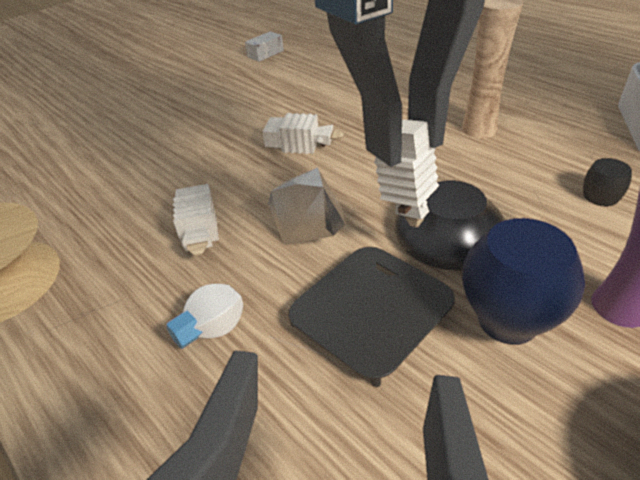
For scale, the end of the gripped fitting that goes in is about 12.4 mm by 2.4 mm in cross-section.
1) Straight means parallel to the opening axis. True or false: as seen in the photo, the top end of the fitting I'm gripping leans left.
True

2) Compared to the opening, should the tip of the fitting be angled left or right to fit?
Left.

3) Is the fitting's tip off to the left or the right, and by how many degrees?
The right, 10°

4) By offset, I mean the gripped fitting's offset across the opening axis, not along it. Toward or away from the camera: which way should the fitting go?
Toward the camera

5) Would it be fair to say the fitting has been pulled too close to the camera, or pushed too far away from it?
pushed

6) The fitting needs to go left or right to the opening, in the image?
Left

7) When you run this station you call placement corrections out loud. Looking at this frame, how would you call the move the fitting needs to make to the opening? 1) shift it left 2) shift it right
1

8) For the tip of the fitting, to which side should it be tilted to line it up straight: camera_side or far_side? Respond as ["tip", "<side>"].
["tip", "far_side"]

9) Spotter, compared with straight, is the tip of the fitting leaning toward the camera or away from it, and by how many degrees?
Toward the camera, 6°

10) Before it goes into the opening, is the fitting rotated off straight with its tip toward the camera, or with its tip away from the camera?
It's rotated with its tip toward the camera.

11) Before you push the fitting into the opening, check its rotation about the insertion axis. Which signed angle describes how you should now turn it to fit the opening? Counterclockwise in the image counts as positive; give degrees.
-6°
